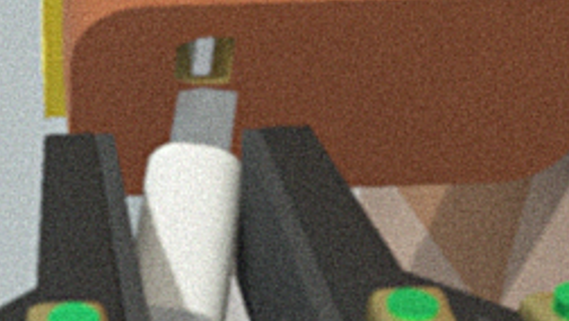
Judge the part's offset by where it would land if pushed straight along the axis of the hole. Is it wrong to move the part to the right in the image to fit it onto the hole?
No
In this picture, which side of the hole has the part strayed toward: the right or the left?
It has strayed toward the left.
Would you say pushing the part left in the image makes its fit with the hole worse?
Yes
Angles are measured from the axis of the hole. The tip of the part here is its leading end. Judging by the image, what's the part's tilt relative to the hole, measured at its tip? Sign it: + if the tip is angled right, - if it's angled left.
13°
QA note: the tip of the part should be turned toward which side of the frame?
Left
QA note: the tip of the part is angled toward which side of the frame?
Right
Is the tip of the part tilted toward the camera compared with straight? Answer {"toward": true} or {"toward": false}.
{"toward": false}
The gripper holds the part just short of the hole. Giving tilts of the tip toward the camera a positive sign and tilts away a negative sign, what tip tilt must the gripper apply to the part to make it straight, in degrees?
+3°
